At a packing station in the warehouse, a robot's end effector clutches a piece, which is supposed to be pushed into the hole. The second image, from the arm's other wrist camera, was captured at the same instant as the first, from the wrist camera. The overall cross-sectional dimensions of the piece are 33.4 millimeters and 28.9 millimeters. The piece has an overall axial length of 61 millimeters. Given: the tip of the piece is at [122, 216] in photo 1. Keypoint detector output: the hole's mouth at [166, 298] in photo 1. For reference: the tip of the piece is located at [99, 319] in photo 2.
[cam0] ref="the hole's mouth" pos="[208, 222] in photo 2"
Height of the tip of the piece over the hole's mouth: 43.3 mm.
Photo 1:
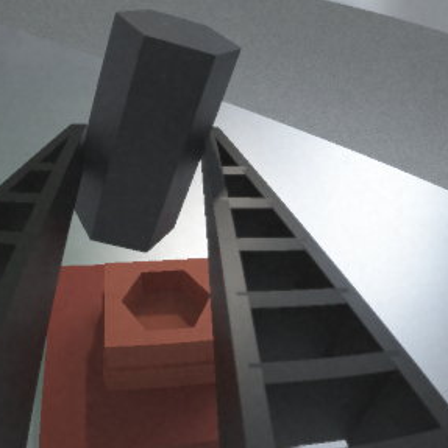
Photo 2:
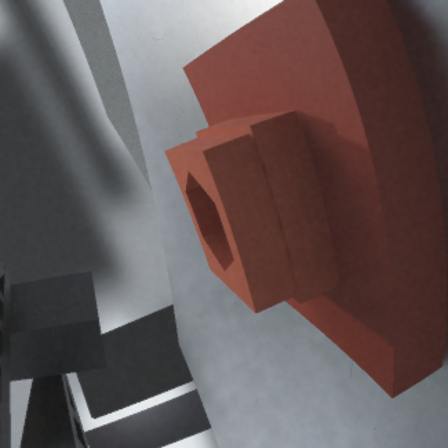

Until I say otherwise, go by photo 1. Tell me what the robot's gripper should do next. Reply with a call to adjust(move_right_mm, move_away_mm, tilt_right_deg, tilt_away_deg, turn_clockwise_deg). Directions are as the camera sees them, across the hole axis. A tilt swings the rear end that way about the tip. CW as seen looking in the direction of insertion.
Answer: adjust(14.2, 2.9, -15, -1, -6)
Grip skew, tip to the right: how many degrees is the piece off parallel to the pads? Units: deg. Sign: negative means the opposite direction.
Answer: -15
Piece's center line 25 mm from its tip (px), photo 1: [142, 149]
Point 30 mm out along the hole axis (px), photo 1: [167, 240]
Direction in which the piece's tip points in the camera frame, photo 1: [-0.29, 0.84, 0.46]
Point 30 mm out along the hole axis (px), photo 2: [119, 260]
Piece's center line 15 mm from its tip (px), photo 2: [52, 326]
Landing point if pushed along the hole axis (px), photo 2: [224, 265]
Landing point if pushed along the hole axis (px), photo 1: [128, 305]
